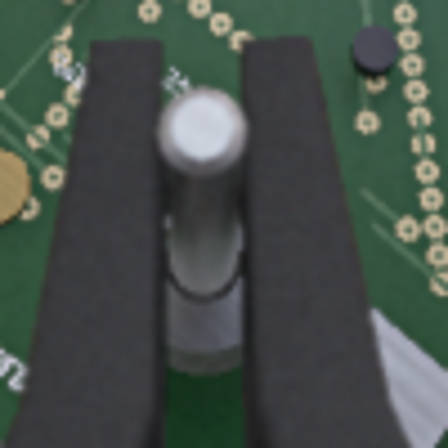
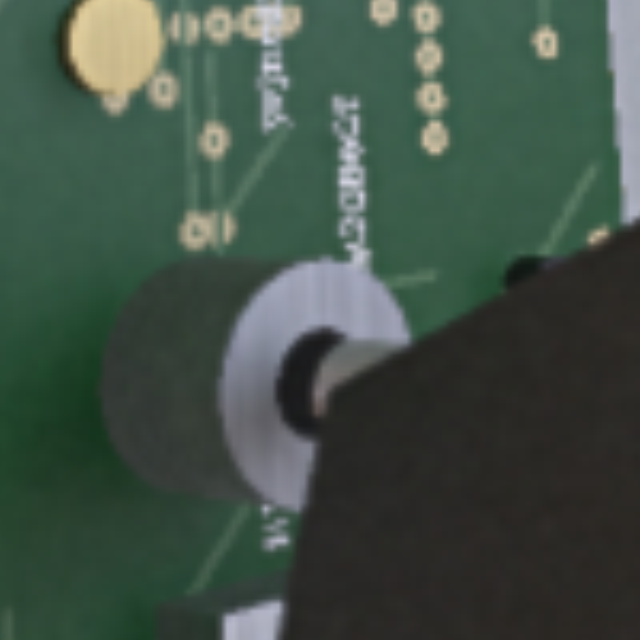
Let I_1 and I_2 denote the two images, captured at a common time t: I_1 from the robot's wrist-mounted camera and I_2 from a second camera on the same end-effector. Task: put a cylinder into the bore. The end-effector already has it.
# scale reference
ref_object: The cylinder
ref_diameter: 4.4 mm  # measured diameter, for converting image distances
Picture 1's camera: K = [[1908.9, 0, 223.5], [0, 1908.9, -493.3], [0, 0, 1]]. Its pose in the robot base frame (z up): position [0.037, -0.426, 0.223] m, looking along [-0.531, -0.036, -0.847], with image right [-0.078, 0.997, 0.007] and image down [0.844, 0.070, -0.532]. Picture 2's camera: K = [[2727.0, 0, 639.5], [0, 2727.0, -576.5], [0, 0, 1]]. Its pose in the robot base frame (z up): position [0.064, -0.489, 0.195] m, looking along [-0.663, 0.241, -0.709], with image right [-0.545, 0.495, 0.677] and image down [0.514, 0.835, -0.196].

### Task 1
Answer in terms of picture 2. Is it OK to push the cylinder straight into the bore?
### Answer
Yes. It's lined up and straight, so push it straight in.
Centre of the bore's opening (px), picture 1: (203, 264)
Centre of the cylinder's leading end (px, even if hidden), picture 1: (203, 260)
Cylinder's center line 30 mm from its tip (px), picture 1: (202, 148)
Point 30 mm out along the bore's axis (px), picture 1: (202, 157)
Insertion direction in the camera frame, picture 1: [-0.01, 0.53, 0.85]
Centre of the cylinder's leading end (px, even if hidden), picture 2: (345, 388)
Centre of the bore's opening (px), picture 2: (320, 384)
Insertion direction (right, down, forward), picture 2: [-0.68, 0.20, 0.71]
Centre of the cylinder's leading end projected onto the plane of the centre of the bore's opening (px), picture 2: (319, 386)
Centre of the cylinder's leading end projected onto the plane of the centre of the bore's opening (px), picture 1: (203, 266)
